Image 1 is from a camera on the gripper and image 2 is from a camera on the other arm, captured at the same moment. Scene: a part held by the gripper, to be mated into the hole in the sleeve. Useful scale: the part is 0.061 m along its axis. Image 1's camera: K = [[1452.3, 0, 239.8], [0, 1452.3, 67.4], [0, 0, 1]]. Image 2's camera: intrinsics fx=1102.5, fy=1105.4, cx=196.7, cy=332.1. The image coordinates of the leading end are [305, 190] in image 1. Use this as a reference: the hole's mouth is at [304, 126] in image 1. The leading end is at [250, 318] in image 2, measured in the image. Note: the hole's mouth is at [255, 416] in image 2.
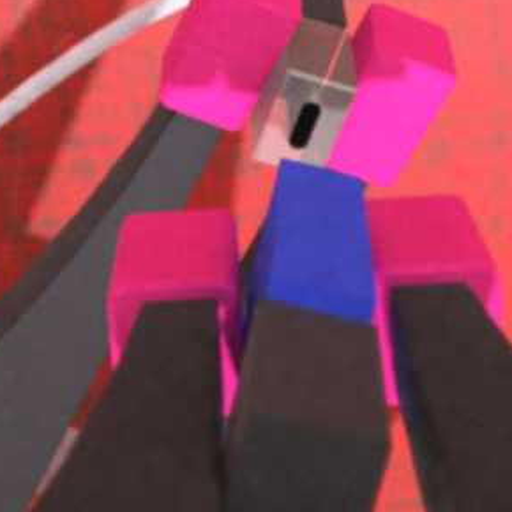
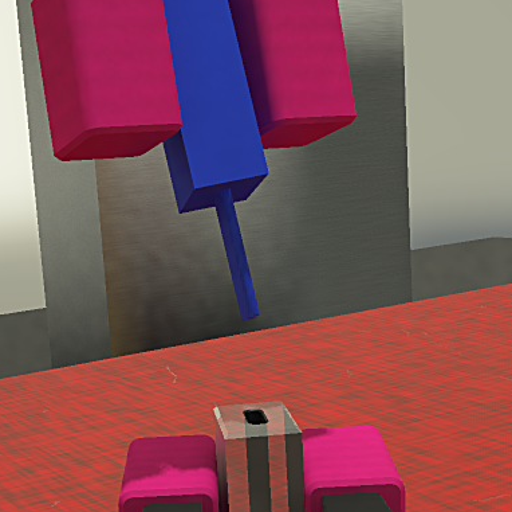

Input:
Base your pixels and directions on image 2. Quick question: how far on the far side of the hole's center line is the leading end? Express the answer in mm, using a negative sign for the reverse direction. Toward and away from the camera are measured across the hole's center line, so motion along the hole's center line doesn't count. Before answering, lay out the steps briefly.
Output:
Image 2: leading end at [250, 318], hole at [255, 416]
Image 1: leading end at [305, 190], hole at [304, 126]
Let g be the gap along the axis, d the offset away from image 2's camera, and s the offset to the right in image 2
s ≈ 0.1 mm
In image 2 it looks 9.7 mm out along the axis: 0.96 g + 0.27 d = 9.7
In image 1 it looks 6.2 mm out along the axis: 0.51 g - 0.73 d + 0.44 s = 6.2
Solving: g = 10.4 mm, d = -1.1 mm
So: -1.1

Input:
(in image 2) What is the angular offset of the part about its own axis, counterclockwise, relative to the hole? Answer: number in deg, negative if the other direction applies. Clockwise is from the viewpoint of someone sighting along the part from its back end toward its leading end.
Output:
5

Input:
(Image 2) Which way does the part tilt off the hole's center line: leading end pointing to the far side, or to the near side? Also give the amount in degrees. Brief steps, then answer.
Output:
If it were straight, the part would be seen about 79° from end-on
It's seen about 93° from end-on
Its back end leans 93 - 79 = 14° to the far side, so its leading end points to the near side
So: 14° to the near side

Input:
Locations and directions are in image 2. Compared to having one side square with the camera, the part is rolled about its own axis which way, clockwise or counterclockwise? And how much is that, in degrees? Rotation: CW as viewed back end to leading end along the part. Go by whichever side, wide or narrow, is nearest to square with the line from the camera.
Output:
12° counterclockwise

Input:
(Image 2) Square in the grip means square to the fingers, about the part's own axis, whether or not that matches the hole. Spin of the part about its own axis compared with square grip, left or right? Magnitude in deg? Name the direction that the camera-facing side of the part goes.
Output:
17° left

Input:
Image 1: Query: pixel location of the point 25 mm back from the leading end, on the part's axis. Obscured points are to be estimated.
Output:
[304, 278]

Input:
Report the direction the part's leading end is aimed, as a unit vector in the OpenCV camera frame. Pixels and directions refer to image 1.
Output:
[0.05, -0.20, 0.98]

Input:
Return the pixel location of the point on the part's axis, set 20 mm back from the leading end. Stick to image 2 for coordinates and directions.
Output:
[204, 122]

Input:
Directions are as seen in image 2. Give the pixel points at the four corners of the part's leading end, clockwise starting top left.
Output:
[241, 321], [250, 316], [260, 314], [251, 319]

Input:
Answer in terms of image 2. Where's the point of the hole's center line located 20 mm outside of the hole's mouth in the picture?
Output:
[244, 219]

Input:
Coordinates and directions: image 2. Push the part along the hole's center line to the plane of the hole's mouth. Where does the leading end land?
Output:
[256, 419]

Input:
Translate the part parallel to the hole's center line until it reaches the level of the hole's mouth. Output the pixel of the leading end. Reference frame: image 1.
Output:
[300, 135]
